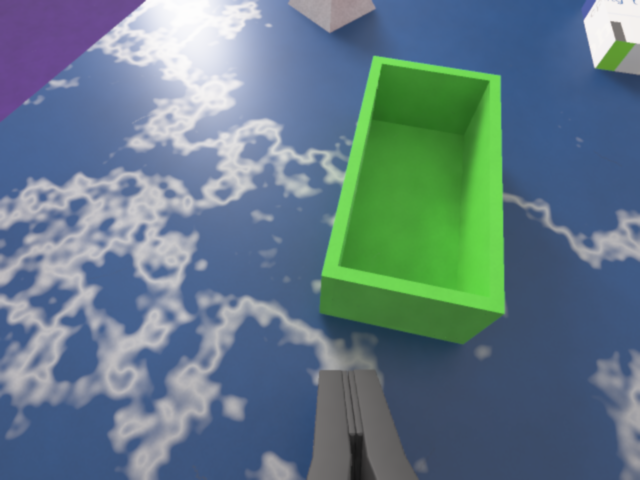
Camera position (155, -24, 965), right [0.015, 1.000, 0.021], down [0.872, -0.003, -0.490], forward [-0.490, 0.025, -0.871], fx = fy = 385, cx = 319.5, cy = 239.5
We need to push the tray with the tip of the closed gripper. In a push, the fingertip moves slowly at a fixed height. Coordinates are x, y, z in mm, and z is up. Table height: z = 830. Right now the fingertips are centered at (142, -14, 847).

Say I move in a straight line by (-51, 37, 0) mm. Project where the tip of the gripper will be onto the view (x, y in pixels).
(444, 245)

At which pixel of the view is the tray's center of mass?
(412, 193)

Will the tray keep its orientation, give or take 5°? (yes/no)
no

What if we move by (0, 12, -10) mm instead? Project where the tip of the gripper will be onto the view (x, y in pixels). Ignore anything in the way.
(381, 406)
